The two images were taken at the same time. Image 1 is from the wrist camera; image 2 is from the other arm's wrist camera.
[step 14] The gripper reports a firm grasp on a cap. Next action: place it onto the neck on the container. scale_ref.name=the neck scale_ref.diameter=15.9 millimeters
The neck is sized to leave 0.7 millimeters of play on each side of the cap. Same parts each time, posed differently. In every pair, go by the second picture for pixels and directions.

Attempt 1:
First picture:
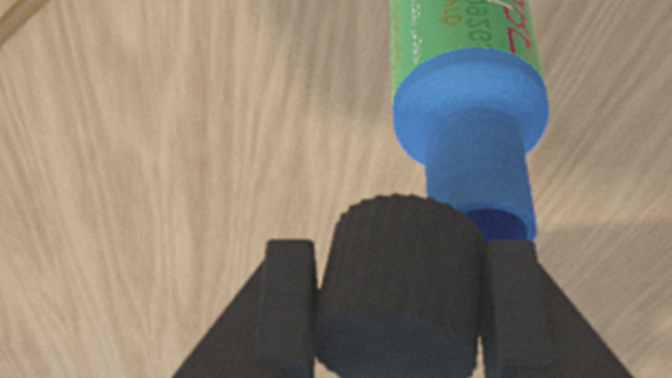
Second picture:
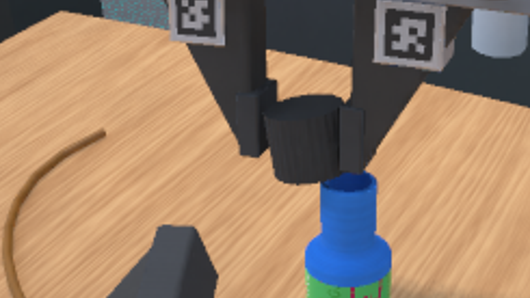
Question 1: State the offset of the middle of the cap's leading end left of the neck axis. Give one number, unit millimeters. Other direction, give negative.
10
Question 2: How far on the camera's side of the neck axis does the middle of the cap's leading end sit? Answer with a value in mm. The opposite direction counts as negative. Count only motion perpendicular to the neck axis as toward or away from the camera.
-4
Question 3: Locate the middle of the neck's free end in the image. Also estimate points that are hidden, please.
(348, 180)
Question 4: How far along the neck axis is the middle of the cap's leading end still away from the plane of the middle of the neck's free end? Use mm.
2 mm

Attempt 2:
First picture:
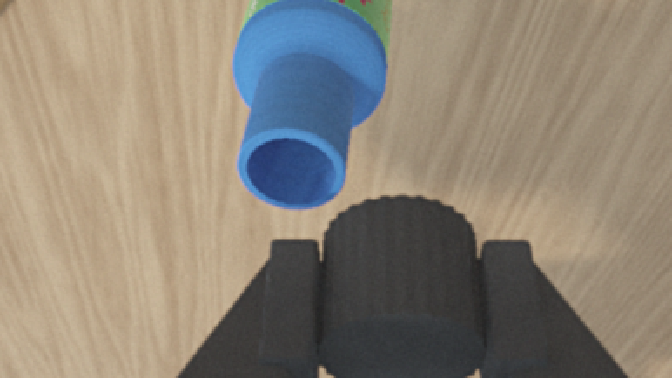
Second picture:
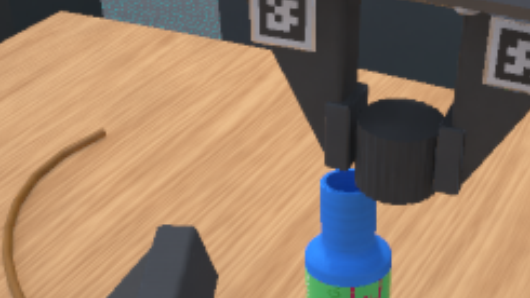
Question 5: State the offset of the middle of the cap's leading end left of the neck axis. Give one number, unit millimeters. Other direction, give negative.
-13
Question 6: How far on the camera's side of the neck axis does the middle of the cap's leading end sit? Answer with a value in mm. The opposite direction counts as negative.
12
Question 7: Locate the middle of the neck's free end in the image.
(348, 180)
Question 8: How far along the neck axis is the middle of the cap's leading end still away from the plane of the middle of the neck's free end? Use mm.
7 mm

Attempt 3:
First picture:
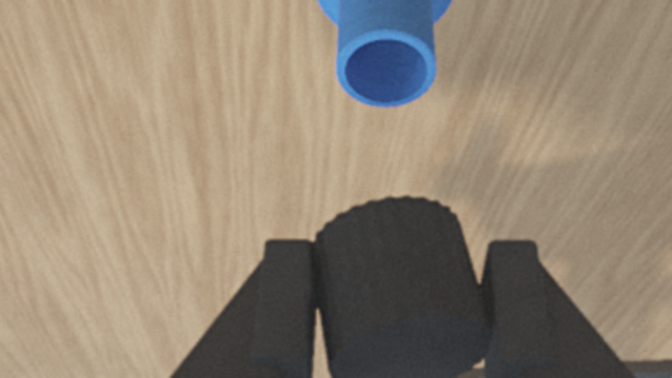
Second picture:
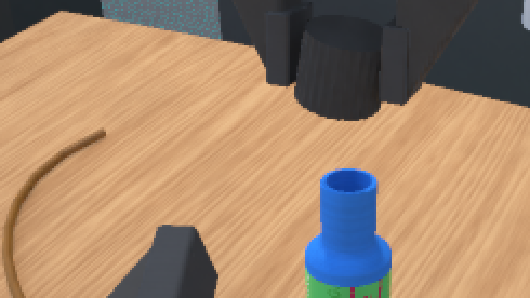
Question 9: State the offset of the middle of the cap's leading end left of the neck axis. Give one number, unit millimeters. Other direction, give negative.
3
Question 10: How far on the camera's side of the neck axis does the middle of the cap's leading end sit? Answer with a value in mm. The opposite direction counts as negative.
8
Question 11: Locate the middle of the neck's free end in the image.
(348, 180)
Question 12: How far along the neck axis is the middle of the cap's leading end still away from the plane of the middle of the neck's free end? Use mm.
27 mm

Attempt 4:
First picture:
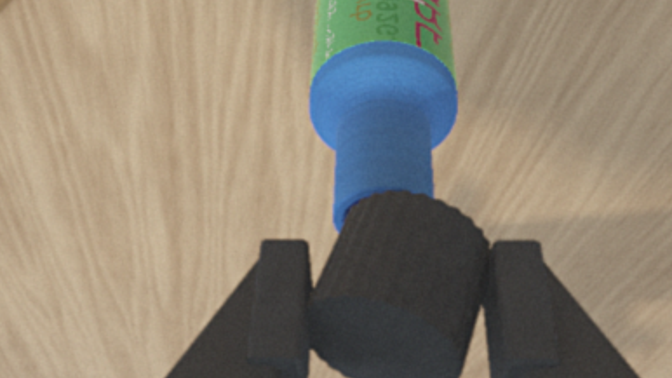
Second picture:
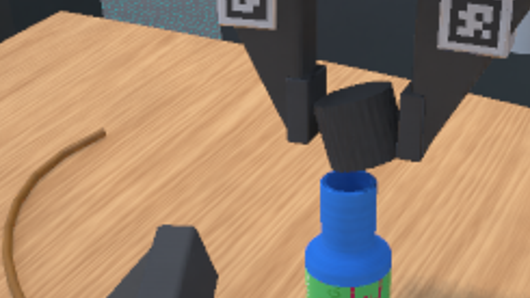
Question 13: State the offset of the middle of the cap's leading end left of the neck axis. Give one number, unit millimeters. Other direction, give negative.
-6
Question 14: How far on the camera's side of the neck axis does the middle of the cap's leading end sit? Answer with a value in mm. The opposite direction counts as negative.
-2
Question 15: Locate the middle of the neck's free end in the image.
(348, 180)
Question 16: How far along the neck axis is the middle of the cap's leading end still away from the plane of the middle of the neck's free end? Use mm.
7 mm
